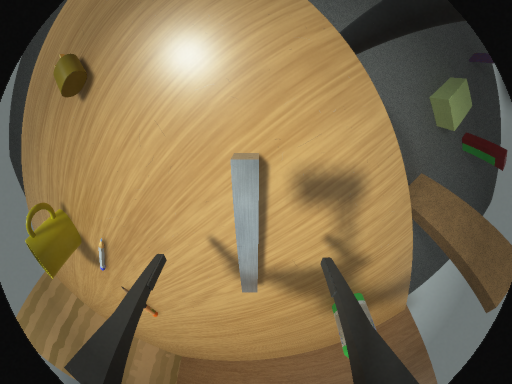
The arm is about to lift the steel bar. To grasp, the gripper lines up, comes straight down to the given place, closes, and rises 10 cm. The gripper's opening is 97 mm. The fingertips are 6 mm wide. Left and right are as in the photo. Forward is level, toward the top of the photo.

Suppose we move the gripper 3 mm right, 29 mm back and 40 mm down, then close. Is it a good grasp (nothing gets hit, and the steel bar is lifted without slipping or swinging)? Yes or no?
Yes

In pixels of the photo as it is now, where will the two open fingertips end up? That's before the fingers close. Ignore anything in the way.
(195, 247) and (303, 248)

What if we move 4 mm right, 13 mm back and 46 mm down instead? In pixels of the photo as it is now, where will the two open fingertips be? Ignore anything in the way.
(194, 229) and (307, 229)

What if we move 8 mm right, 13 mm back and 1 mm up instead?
(182, 272) and (328, 272)

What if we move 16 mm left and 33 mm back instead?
(163, 281) and (288, 290)
